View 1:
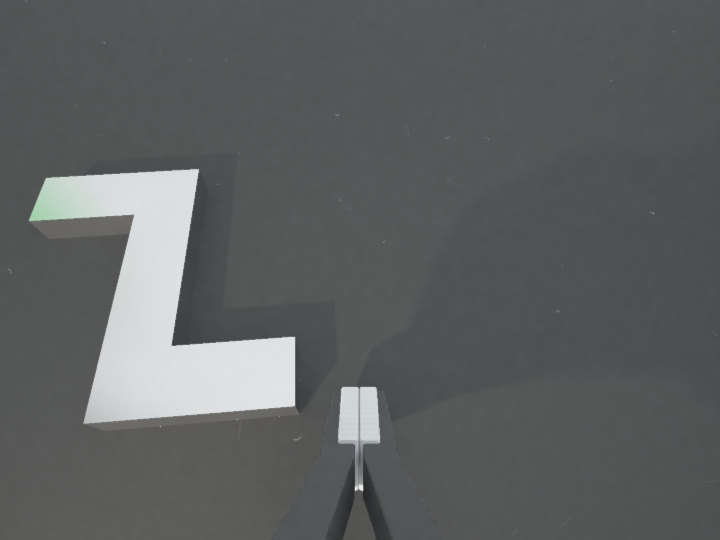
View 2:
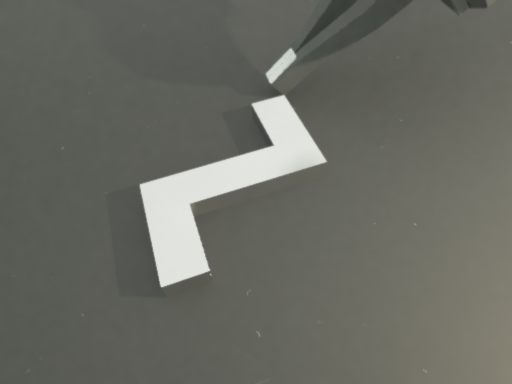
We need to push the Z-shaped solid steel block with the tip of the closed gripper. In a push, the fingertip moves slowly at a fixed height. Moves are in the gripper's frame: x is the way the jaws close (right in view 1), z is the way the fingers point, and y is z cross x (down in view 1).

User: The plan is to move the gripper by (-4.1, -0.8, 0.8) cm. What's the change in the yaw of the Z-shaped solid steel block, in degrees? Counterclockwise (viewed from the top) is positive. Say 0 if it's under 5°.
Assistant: -10
